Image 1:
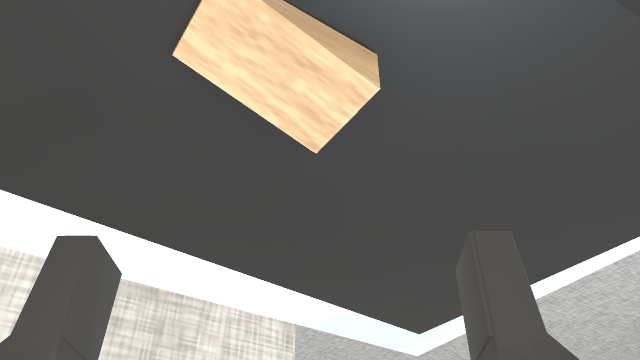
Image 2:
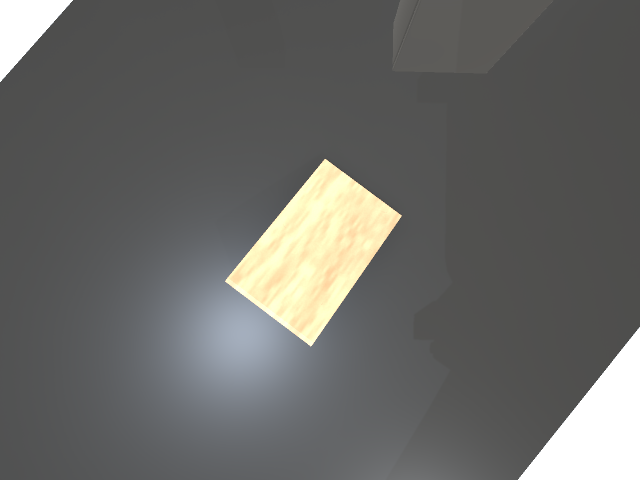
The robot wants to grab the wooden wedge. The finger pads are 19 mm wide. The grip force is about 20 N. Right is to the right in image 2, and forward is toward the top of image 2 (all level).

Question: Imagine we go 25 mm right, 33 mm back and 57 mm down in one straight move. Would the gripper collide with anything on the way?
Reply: No
